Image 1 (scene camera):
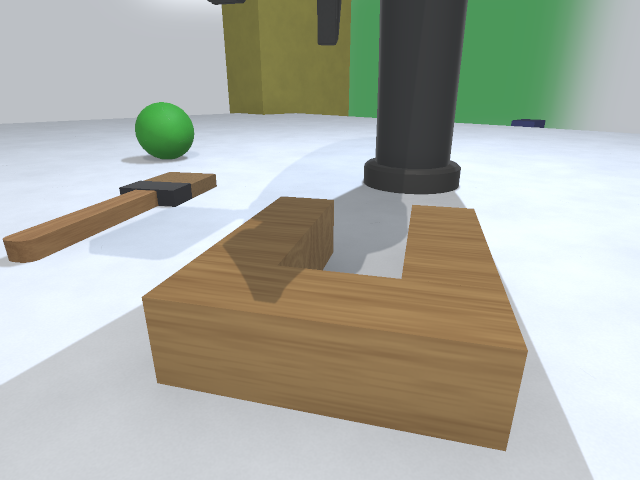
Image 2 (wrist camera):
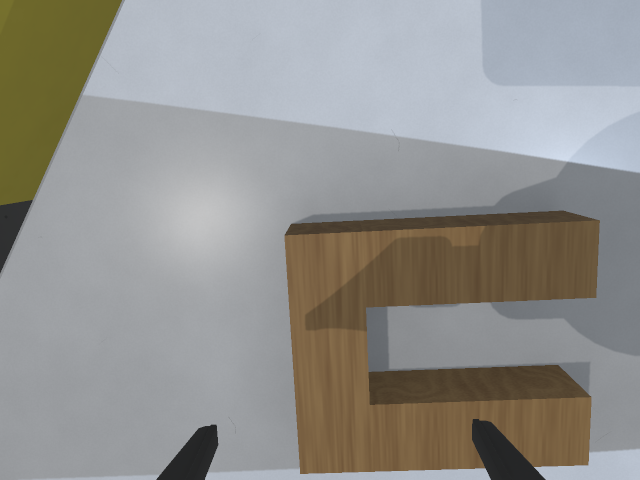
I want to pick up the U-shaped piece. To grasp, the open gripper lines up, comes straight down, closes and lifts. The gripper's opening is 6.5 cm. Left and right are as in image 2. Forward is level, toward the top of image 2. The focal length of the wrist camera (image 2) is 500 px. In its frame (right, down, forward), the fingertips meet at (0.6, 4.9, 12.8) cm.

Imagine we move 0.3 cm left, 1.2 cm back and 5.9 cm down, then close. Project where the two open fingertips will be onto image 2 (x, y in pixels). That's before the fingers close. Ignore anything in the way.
(246, 374) and (418, 370)

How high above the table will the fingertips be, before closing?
3.9 cm

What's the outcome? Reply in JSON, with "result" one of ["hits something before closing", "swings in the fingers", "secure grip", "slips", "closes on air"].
{"result": "closes on air"}
